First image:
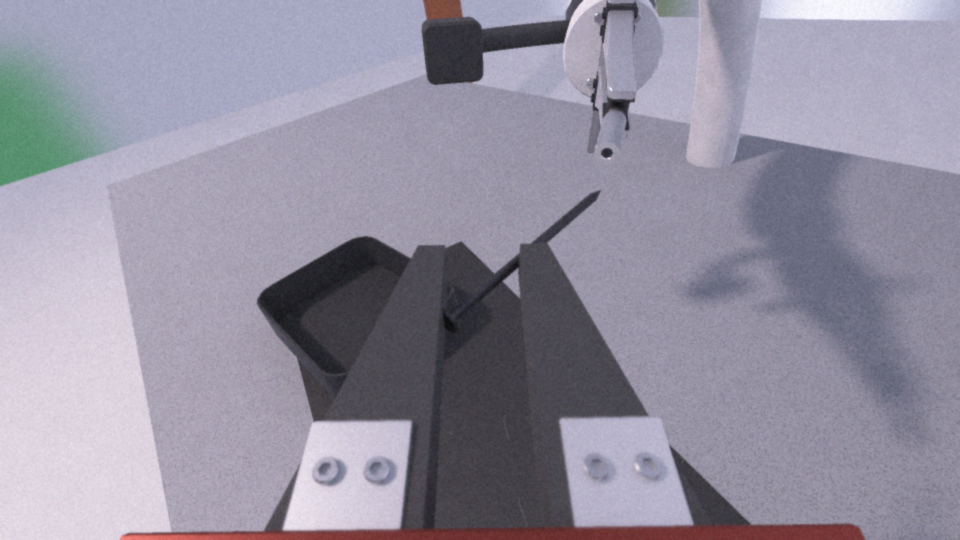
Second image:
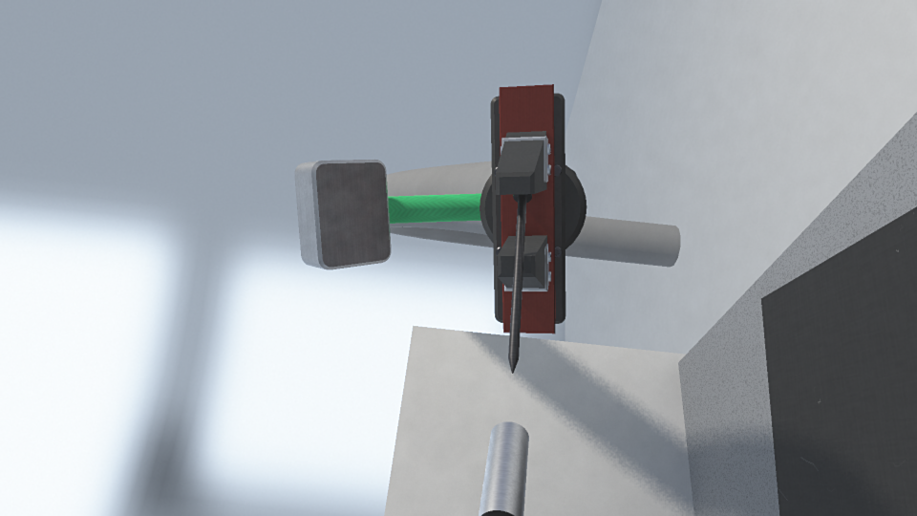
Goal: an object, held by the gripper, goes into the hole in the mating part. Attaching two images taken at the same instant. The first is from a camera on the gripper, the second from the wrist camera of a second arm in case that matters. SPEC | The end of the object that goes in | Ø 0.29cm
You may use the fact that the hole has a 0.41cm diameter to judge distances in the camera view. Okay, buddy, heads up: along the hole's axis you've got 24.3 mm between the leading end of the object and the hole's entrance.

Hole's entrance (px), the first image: [606, 153]
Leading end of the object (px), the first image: [600, 190]
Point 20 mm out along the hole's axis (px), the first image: [599, 185]
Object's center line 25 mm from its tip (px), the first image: [553, 230]
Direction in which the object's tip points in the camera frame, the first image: [0.67, -0.55, 0.50]
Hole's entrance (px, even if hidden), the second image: [509, 436]
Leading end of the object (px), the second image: [512, 373]
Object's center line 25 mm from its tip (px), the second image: [516, 296]
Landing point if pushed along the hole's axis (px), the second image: [504, 438]
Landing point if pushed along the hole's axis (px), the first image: [609, 150]
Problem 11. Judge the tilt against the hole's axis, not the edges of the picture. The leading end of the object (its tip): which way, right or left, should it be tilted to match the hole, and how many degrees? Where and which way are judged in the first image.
Left, 24°
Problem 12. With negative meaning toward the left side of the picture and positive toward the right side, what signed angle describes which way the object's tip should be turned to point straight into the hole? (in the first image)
-24°
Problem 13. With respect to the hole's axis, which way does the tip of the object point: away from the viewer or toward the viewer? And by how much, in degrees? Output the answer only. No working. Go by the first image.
0 degrees
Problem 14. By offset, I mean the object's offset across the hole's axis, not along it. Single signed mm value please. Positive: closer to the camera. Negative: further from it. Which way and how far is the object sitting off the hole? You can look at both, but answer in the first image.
1.2
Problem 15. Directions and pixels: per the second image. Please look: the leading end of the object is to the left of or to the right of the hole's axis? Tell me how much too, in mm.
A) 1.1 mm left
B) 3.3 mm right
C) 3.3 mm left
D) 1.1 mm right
A
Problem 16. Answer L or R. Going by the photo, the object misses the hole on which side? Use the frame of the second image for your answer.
L
